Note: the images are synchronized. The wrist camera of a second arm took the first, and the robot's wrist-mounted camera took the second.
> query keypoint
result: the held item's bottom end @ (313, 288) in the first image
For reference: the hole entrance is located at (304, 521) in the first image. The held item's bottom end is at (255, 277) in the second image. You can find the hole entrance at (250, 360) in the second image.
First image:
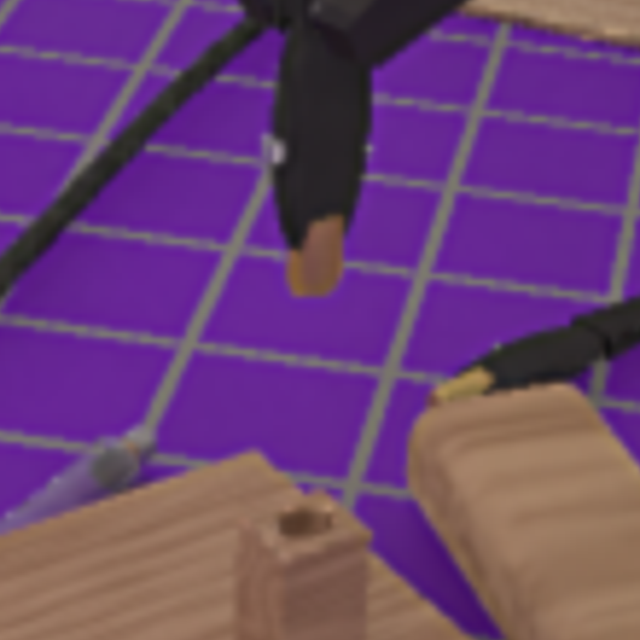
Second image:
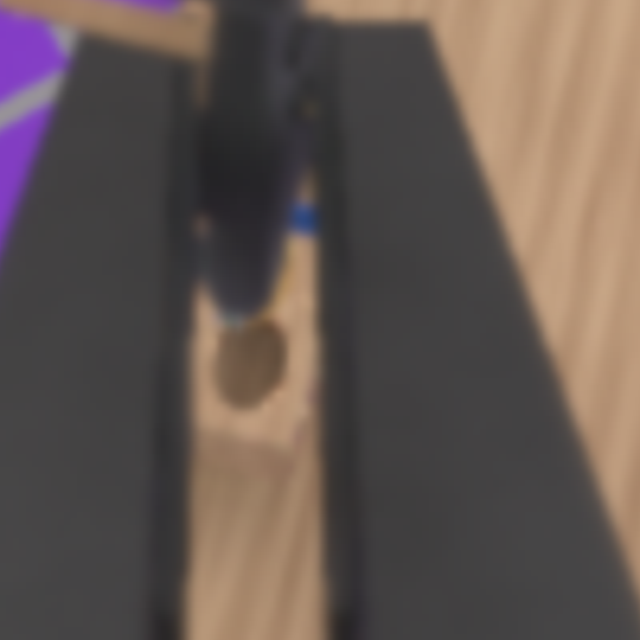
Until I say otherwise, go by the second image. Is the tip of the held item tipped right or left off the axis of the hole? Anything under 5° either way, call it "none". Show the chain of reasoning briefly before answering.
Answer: Tip at (255, 277)
30 mm back along its center line: (255, 134)
If it were straight, that would be at (260, 136)
The difference has a component of 5.4 px left
At about 22.6 px/mm, that's 5.4 / 22.6 = 0.2 mm
Its rear end leans asin(0.2 / 30) = 0° that way
So: none
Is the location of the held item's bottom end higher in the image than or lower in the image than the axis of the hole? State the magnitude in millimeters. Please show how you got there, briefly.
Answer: Tip at (255, 277), hole at (250, 360)
Gap along the axis ≈ 26.9 mm
Pushed straight in, it lands at (252, 359)
Its miss has a component of 0.5 px up in the image
Scale that way ≈ 14.9 px/mm
Offset = 0.5 / 14.9 = 0.0 mm
So: 0.0 mm
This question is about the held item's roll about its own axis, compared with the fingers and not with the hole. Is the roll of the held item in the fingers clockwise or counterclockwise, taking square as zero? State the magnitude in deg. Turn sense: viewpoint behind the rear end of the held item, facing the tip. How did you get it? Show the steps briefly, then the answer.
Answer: Across its tip, its midline runs from (227, 269) to (283, 284)
Square in the fingers, that would run from (226, 277) to (284, 277)
So it's rolled about 15° clockwise
So: clockwise, 15°
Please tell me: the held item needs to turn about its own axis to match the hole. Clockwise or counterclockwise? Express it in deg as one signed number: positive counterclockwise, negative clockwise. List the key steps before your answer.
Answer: Across its tip, its midline runs from (227, 269) to (283, 284)
Matched to the hole, that would run from (227, 269) to (283, 284)
So it's rolled about 0°
So: 0
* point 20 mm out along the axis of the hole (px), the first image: (312, 351)
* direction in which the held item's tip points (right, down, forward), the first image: [-0.08, 0.82, 0.56]
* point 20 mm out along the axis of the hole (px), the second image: (252, 301)
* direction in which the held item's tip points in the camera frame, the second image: [0.00, 0.38, 0.93]
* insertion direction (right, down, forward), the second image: [-0.01, 0.37, 0.93]
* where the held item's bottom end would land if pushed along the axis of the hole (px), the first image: (303, 521)
